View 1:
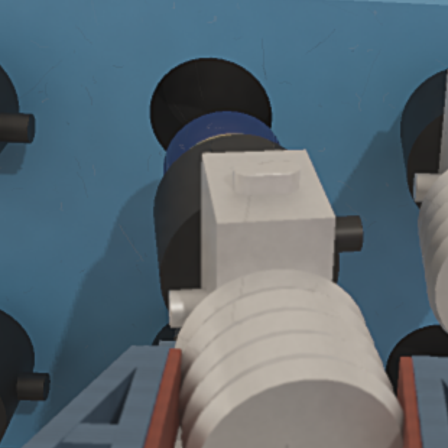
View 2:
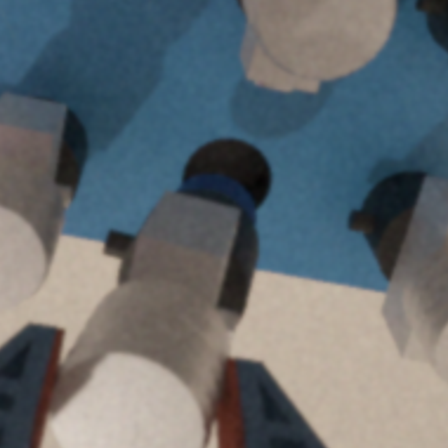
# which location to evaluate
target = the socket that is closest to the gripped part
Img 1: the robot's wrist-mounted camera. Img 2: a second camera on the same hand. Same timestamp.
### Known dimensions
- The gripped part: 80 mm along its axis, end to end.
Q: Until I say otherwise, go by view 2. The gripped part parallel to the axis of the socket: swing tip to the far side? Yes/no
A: no

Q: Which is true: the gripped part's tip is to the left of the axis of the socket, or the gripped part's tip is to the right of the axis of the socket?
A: left

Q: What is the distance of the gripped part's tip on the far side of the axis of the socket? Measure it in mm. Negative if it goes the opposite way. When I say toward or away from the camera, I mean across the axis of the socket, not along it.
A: -1.6

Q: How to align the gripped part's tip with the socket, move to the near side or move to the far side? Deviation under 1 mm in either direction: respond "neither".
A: far side
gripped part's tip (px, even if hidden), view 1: (223, 165)
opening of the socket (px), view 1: (211, 115)
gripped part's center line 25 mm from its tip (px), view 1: (240, 231)
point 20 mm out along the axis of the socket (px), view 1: (198, 156)
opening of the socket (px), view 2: (227, 180)
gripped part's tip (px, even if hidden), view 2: (212, 214)
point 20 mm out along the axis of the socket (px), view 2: (231, 211)
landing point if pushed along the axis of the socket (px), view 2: (209, 177)
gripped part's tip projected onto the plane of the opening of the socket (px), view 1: (235, 116)
